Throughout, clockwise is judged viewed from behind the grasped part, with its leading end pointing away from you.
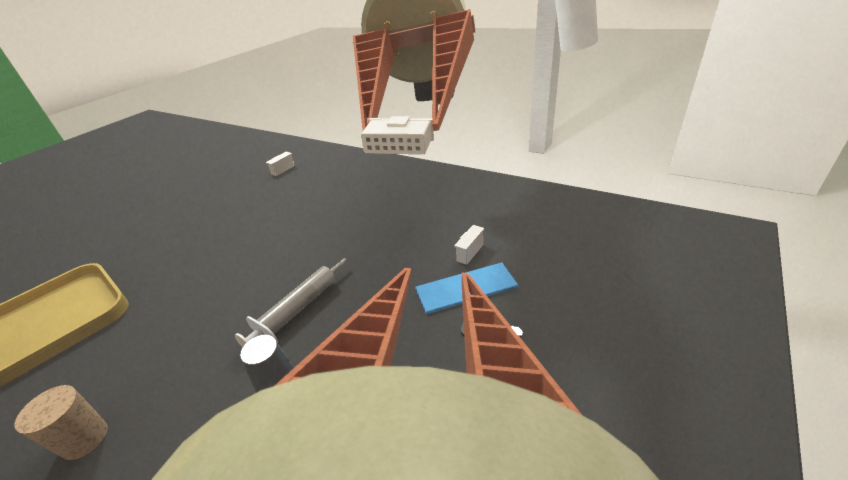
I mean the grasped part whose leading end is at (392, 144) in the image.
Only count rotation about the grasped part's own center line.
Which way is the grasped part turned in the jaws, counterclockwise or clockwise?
counterclockwise
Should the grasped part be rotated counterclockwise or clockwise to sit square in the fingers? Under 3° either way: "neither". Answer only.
clockwise
